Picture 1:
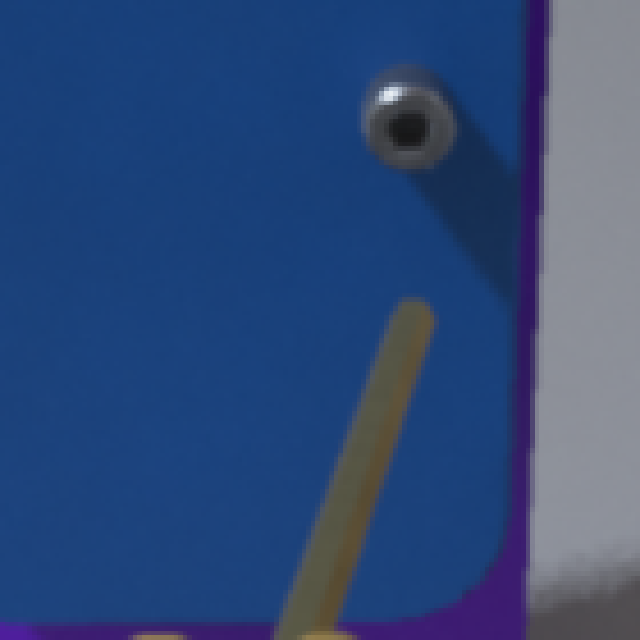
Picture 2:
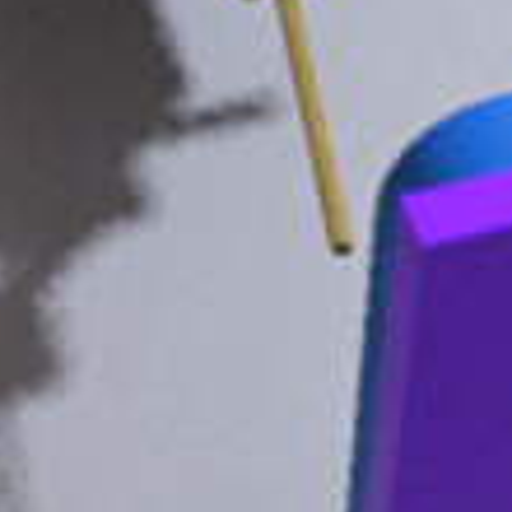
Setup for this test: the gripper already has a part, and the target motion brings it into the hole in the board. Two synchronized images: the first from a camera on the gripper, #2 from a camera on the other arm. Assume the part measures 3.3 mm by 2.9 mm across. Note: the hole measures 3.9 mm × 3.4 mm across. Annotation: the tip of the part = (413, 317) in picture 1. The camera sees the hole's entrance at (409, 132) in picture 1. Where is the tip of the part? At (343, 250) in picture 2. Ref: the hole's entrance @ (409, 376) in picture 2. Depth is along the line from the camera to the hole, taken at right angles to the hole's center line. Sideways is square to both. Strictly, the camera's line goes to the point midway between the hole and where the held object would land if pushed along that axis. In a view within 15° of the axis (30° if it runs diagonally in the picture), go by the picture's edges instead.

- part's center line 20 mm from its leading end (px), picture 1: (373, 434)
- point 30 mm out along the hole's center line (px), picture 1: (415, 309)
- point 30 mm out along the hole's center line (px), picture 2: (330, 203)
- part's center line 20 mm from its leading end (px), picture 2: (316, 134)
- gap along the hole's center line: 24 mm
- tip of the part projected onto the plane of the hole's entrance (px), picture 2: (408, 392)
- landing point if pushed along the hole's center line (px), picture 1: (408, 173)
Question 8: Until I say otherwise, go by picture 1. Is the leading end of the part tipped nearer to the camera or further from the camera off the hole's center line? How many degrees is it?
5 degrees further
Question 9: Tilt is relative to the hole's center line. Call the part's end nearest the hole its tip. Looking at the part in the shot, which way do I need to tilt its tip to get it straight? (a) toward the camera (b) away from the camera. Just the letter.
a
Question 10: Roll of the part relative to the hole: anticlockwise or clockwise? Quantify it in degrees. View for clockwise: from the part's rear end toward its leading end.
Hard to tell from this view: somewhere between 6 degrees clockwise and 21 degrees anticlockwise. A closer look or another angle would help.
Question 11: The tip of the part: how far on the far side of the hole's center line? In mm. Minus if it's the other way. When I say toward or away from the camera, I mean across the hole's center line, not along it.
+3
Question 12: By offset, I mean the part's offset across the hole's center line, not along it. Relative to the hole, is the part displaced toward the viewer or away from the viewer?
Away from the viewer
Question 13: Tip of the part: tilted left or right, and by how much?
Right by 8°
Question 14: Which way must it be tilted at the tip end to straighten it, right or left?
left
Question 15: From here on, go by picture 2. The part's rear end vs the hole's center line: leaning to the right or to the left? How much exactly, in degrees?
10 degrees right
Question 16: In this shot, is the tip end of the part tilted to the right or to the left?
It's tilted to the left.
